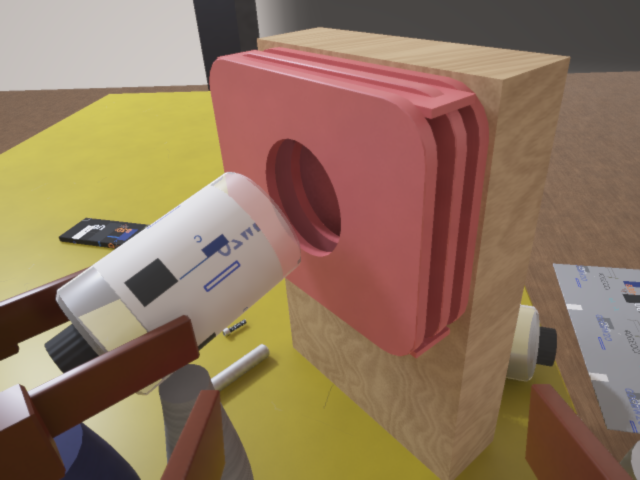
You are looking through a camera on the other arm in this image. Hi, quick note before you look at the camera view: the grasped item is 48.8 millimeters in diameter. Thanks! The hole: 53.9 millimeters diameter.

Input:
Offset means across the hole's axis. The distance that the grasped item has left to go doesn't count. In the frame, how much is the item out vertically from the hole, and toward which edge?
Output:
2 mm, toward the bottom edge

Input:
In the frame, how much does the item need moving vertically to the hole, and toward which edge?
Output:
2 mm, toward the top edge

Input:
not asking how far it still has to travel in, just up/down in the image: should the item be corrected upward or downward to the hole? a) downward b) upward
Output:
b

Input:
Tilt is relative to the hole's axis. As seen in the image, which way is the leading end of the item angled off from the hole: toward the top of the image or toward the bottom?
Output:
top

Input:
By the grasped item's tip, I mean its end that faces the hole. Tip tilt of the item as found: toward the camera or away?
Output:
As found, the tip is tilted 6.5° toward the camera.

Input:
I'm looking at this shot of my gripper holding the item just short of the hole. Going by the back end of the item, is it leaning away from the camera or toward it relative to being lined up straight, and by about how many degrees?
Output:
Away from the camera, 6.5°

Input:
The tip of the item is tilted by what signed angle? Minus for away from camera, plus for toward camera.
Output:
+6.5°
